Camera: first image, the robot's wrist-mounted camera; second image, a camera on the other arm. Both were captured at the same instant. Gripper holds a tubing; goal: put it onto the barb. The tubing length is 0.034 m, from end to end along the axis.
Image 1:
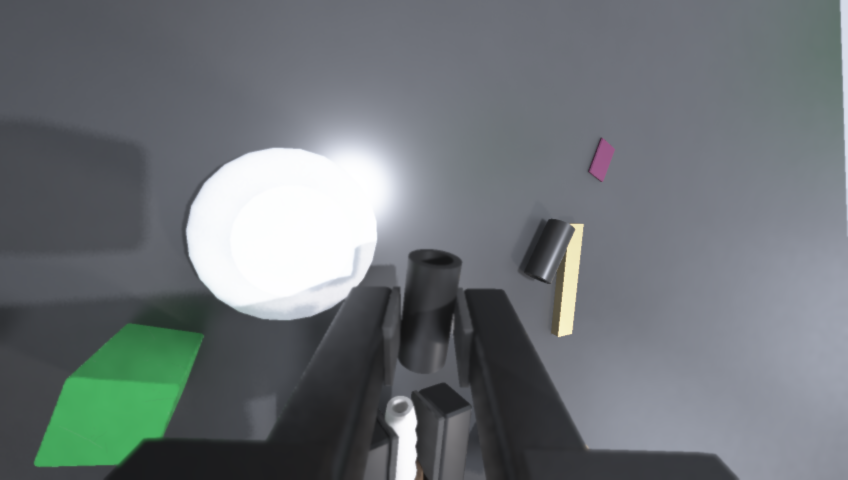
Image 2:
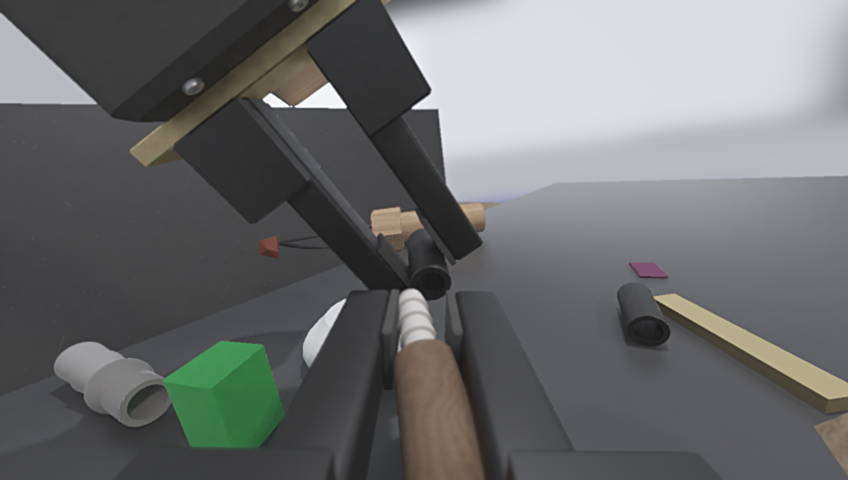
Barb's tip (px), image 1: [399, 406]
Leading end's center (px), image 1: [421, 356]
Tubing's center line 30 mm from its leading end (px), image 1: [433, 272]
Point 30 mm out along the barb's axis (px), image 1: [398, 321]
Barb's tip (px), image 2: [409, 299]
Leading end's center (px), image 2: [430, 284]
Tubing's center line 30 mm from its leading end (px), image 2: [424, 247]
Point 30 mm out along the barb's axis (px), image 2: [401, 260]
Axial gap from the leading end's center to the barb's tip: 12.7 mm
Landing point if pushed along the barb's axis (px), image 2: [437, 303]
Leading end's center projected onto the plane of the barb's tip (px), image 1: [421, 389]
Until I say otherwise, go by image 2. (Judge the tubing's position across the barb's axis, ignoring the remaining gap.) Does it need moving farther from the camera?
No.
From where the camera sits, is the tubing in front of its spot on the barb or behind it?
behind
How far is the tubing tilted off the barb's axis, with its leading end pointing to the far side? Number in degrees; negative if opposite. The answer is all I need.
3
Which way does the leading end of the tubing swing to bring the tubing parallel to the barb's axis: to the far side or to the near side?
Near side
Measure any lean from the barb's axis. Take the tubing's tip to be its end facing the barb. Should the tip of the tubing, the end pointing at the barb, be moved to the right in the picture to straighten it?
Yes
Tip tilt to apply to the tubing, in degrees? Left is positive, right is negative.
-6°
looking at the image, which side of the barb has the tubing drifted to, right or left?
right
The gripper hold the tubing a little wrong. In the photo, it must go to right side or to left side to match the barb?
Left side
